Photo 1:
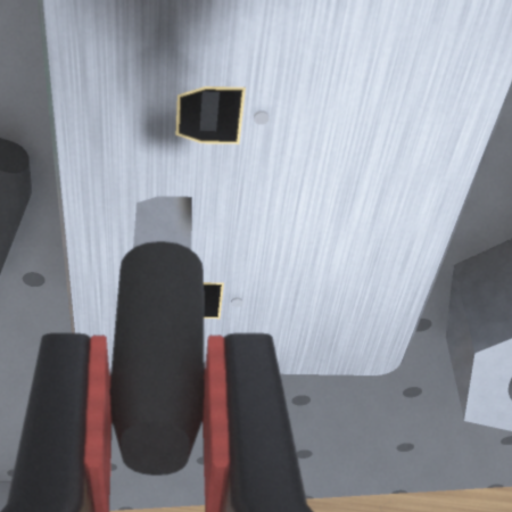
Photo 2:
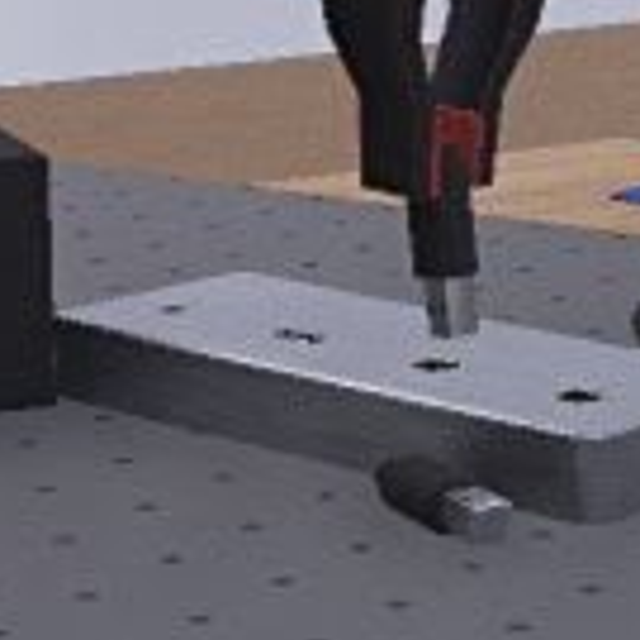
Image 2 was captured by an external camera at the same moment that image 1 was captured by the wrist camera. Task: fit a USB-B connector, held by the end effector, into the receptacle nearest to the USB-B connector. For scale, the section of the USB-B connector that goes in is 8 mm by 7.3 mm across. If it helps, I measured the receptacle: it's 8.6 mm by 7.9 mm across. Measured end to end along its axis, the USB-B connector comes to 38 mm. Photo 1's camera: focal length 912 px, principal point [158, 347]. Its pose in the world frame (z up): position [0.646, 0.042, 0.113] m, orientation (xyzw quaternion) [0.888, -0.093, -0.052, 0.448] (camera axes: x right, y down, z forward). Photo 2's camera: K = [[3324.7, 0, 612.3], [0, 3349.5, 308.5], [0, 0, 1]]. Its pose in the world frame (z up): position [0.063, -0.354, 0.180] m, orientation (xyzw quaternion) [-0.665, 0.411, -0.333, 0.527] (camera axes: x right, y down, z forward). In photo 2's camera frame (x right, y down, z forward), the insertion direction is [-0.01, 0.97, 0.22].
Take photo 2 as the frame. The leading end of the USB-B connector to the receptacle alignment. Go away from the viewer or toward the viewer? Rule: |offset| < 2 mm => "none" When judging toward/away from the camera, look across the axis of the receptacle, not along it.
away

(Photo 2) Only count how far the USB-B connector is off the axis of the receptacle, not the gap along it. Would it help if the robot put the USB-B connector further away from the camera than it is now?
Yes

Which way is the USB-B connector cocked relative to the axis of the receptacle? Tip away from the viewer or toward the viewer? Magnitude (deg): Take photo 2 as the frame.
toward, 3.6 degrees

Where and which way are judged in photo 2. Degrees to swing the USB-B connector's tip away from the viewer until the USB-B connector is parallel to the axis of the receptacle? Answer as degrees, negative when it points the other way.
3.6

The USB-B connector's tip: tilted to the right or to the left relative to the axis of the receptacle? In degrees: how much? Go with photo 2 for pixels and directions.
right, 5.8 degrees

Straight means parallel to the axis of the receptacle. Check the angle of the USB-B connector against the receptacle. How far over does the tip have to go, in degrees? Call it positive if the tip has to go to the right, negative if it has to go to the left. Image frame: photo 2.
-5.8°

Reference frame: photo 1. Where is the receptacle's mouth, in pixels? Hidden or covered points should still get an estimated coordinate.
[209, 115]

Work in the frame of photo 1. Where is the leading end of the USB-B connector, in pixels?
[164, 218]

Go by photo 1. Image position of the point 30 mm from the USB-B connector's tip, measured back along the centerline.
[157, 389]

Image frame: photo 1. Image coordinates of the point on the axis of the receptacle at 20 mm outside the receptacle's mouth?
[213, 226]

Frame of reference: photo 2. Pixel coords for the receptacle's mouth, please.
[434, 365]

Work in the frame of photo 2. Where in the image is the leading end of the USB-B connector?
[452, 335]

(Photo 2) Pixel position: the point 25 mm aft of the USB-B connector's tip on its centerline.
[439, 210]

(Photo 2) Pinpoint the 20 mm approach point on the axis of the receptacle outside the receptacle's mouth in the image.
[434, 268]

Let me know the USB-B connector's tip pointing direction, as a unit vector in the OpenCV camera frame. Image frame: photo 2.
[0.09, 0.98, 0.17]

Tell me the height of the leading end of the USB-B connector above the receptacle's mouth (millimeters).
8.9 mm

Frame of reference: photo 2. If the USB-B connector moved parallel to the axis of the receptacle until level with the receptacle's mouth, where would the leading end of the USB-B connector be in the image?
[452, 379]

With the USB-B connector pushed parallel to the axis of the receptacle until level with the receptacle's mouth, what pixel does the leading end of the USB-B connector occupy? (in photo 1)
[164, 173]

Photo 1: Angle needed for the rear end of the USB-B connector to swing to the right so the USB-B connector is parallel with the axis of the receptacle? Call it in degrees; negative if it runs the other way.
0.9

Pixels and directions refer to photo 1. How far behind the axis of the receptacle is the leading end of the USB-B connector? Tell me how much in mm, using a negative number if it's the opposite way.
9.8

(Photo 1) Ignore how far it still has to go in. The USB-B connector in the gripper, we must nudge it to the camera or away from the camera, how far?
To the camera, 9.8 mm.

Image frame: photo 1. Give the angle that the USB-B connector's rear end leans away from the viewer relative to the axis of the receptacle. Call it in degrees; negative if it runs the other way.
-6.8

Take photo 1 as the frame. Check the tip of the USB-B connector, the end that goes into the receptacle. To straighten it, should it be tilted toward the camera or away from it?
Toward the camera
